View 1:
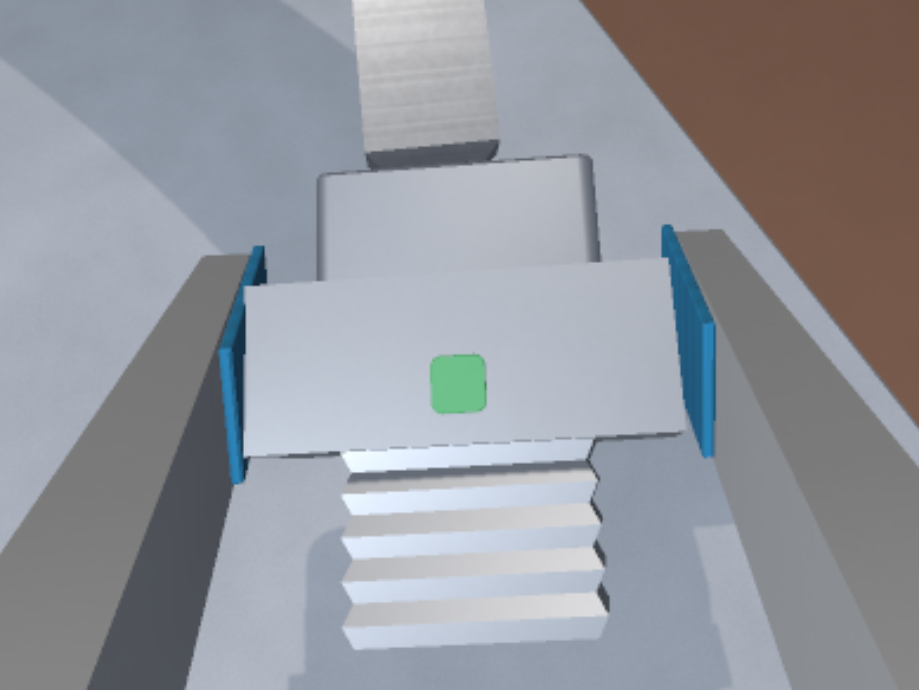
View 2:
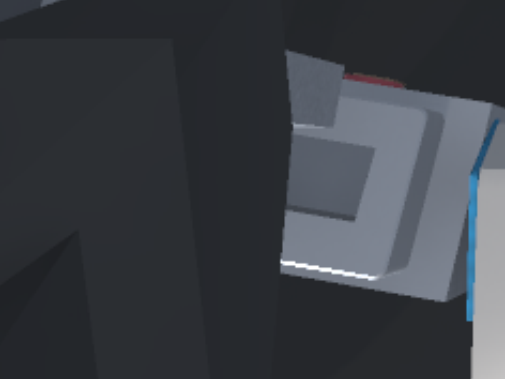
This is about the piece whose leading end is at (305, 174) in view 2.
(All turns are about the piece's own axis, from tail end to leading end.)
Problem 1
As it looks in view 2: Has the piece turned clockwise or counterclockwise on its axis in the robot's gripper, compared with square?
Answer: Clockwise

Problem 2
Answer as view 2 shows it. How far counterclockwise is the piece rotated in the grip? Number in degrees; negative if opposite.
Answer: -6
